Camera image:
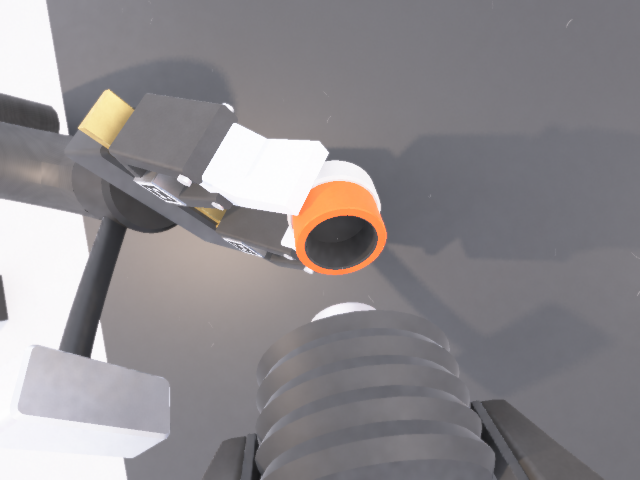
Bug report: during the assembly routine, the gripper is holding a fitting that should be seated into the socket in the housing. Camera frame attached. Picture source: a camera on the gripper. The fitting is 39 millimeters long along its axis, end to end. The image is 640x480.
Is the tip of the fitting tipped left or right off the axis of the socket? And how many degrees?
0.8° right
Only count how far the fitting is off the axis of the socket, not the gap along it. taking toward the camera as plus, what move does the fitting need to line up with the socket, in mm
+1.0 mm
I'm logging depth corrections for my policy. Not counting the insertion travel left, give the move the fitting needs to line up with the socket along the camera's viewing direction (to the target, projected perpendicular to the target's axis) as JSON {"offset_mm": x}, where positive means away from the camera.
{"offset_mm": -1.0}
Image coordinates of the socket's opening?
(341, 244)
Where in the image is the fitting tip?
(345, 325)
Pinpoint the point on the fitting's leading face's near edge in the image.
(340, 303)
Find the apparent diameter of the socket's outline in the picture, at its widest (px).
70
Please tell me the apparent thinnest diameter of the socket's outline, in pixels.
50
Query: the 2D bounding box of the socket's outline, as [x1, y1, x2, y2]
[306, 216, 376, 268]
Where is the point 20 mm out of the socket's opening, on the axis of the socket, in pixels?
(353, 294)
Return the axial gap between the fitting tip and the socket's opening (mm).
28.5
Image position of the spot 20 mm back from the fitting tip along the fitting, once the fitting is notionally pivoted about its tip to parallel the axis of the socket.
(361, 401)
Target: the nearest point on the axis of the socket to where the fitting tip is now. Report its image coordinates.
(359, 320)
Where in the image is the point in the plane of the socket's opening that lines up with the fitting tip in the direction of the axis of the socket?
(329, 249)
